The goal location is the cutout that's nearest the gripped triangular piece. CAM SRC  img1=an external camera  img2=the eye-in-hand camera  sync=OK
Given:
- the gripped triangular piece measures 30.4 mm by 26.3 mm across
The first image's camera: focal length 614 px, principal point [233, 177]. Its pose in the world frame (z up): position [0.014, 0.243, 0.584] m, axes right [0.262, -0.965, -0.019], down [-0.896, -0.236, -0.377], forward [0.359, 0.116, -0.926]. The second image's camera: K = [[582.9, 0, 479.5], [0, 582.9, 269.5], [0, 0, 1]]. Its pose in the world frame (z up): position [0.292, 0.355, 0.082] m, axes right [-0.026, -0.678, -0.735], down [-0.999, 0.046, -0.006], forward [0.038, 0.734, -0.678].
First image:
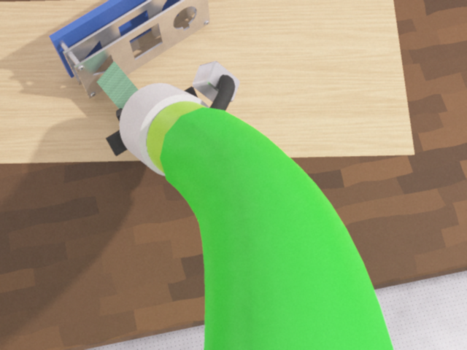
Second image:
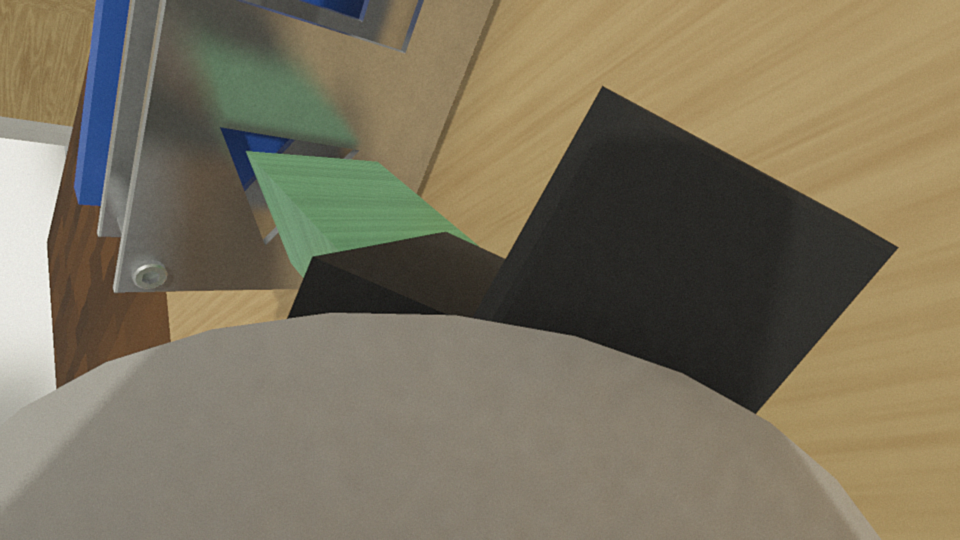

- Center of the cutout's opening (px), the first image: [106, 66]
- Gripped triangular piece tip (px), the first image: [110, 72]
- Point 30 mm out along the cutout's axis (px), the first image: [122, 86]
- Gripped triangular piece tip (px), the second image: [308, 194]
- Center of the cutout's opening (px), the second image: [284, 177]
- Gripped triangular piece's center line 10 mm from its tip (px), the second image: [330, 217]
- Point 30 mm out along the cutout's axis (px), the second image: [341, 254]
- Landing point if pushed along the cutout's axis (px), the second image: [297, 180]
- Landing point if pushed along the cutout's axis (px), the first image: [106, 68]
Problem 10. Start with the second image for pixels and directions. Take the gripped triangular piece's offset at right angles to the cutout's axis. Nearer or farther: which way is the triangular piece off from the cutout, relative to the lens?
Farther
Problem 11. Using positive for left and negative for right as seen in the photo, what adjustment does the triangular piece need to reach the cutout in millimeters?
+1.8 mm
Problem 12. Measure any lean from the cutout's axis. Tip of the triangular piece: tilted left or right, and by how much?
Left by 5°
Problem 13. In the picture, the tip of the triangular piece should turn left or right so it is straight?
right
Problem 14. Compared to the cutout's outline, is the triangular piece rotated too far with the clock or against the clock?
against
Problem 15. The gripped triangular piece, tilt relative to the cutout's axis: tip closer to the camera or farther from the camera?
Closer
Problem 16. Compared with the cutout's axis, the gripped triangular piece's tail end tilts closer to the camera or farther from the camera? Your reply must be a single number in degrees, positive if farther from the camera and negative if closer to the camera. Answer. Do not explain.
2
